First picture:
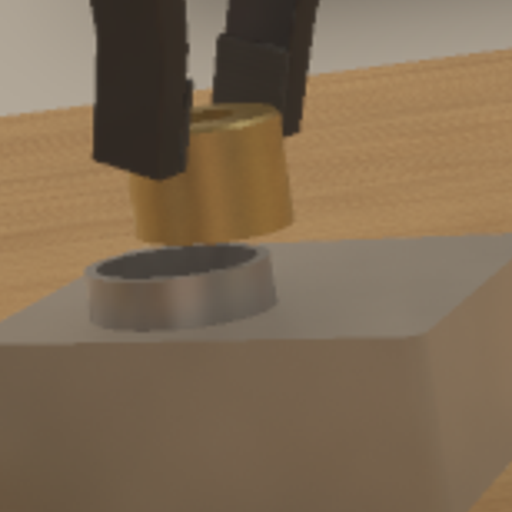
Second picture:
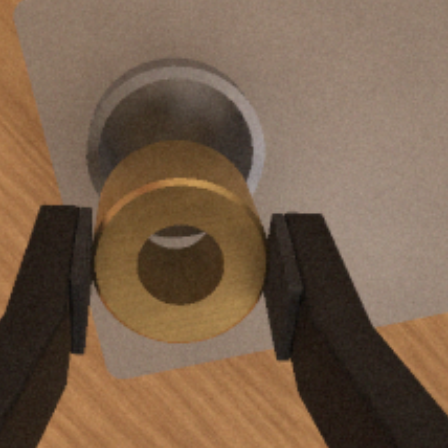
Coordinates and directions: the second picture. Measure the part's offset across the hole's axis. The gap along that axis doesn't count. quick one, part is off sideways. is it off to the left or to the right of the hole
to the left
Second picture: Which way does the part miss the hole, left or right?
left
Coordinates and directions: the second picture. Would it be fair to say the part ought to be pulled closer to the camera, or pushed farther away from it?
pulled
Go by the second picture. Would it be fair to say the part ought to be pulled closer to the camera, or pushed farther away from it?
pulled
